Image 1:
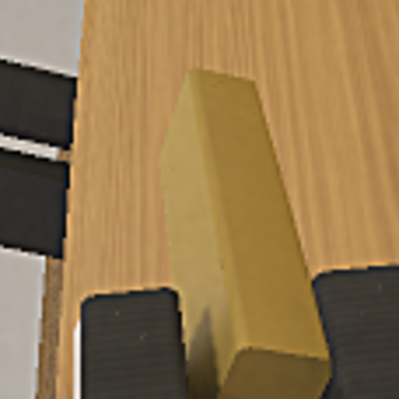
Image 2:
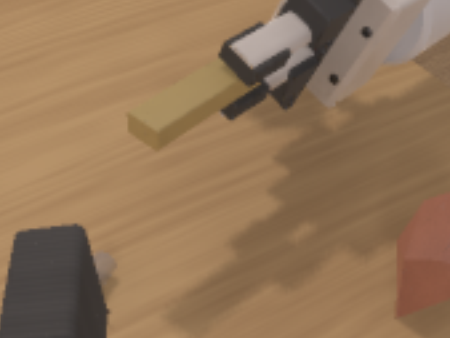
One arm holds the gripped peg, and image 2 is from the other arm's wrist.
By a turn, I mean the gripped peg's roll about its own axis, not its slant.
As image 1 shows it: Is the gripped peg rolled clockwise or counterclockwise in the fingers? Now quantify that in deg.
Clockwise, 20°
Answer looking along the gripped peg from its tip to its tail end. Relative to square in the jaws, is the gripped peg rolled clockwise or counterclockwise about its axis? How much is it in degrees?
Counterclockwise, 20°
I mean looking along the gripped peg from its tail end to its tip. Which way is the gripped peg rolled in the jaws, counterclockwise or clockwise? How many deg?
Clockwise, 20°
